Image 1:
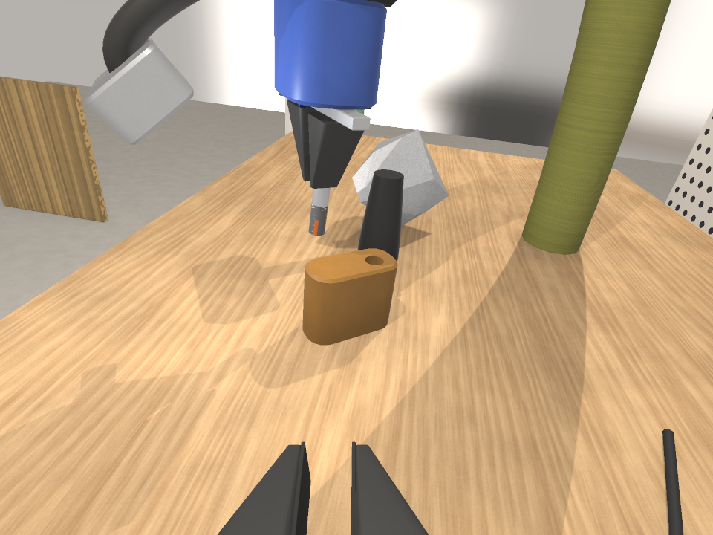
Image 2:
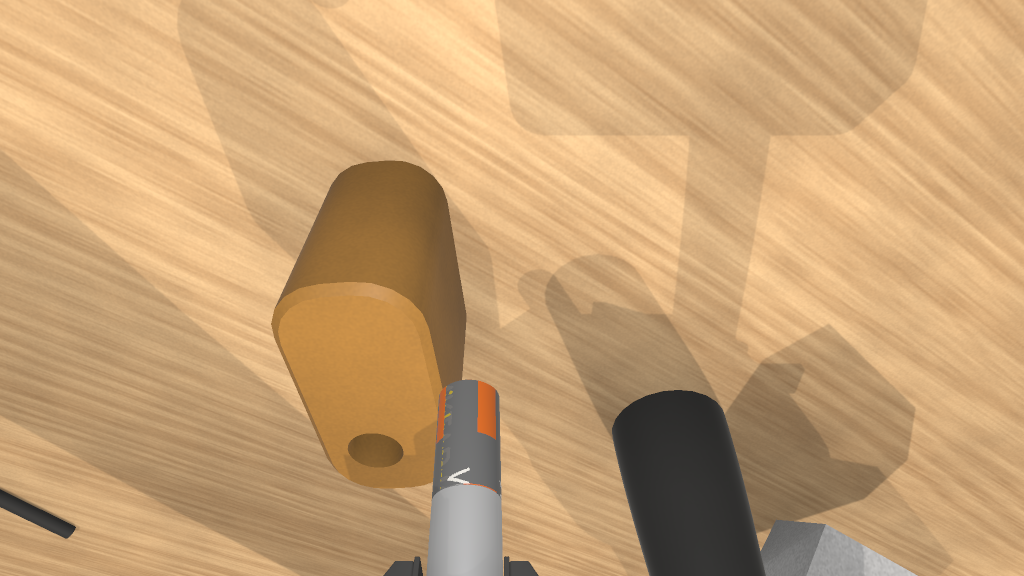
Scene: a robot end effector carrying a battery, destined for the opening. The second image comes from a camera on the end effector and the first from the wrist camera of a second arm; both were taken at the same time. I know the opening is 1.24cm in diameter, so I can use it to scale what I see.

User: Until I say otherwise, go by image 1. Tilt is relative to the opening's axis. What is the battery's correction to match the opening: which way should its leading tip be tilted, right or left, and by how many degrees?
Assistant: Right, 3 degrees
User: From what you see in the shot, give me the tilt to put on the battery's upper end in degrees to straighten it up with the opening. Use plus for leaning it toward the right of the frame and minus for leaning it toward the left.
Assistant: -3°
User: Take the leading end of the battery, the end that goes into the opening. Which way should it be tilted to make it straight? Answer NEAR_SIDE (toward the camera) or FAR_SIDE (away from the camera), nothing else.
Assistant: FAR_SIDE
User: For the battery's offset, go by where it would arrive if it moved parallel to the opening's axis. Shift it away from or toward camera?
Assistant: Toward
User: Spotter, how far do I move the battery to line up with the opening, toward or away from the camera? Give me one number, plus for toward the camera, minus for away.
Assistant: +6 mm
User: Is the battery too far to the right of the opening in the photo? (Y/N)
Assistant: N
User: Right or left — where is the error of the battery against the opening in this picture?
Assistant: Left
